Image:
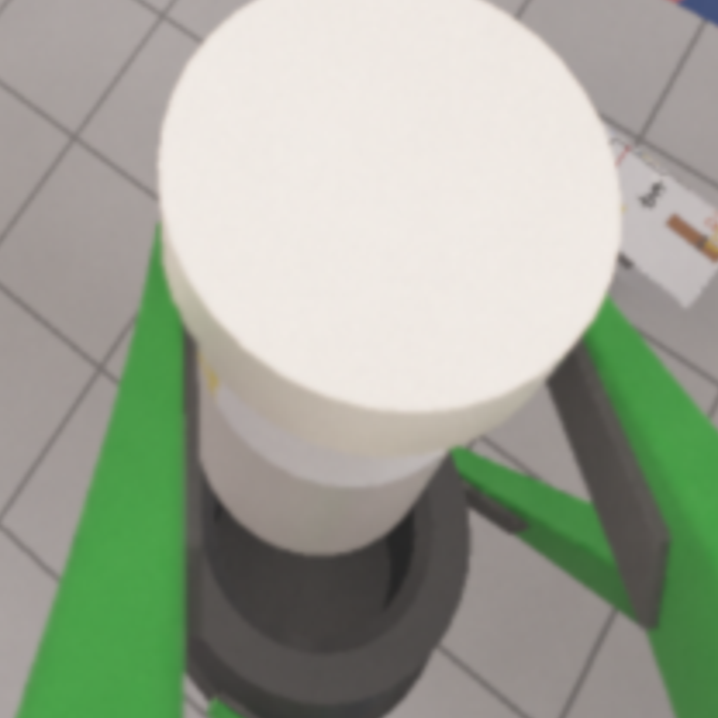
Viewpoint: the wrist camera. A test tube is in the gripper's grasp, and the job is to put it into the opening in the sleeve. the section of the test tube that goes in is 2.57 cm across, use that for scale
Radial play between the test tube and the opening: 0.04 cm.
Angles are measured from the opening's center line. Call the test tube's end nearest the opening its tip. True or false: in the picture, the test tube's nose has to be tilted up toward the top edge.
False
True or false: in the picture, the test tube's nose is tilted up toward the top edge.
True
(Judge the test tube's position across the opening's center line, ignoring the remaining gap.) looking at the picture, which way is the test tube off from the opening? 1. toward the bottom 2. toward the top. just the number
2
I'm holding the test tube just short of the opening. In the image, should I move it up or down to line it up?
down
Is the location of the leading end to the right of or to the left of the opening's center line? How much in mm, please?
3.3 mm left
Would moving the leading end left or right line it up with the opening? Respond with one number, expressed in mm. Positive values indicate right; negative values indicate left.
3.3
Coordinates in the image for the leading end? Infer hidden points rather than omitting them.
(312, 419)
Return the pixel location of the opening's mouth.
(315, 513)
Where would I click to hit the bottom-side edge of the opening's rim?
(322, 634)
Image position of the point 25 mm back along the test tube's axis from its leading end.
(333, 347)
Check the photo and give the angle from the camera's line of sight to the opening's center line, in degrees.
13
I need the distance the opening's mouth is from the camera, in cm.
18.2 cm
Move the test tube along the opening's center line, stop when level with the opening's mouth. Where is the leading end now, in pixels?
(290, 501)
